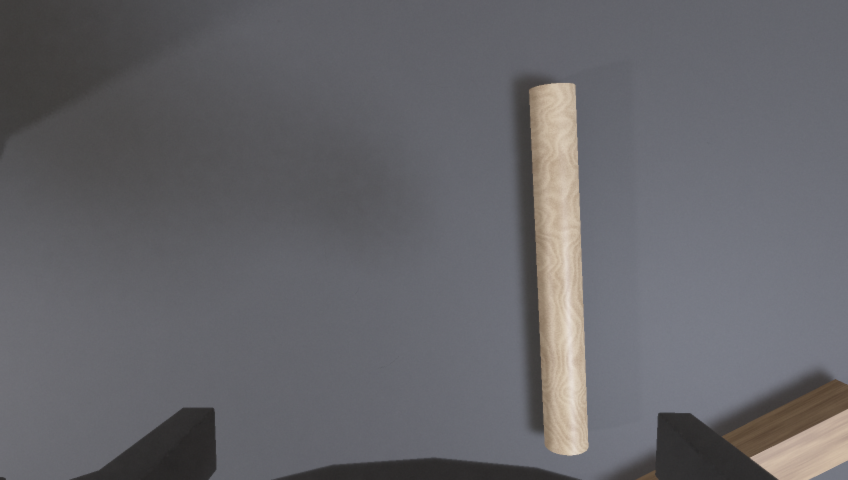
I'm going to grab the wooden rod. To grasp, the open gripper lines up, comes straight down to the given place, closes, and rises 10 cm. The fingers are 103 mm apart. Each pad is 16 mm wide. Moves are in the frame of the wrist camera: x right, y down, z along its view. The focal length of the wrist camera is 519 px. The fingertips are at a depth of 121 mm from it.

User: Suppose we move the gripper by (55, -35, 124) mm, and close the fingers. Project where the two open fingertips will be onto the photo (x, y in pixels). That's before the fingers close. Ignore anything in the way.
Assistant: (436, 264) and (655, 265)

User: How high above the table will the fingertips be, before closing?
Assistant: 8 mm

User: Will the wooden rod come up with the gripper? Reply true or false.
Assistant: true

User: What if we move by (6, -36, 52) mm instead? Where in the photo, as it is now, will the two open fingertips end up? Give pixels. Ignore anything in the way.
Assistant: (296, 273) and (605, 275)
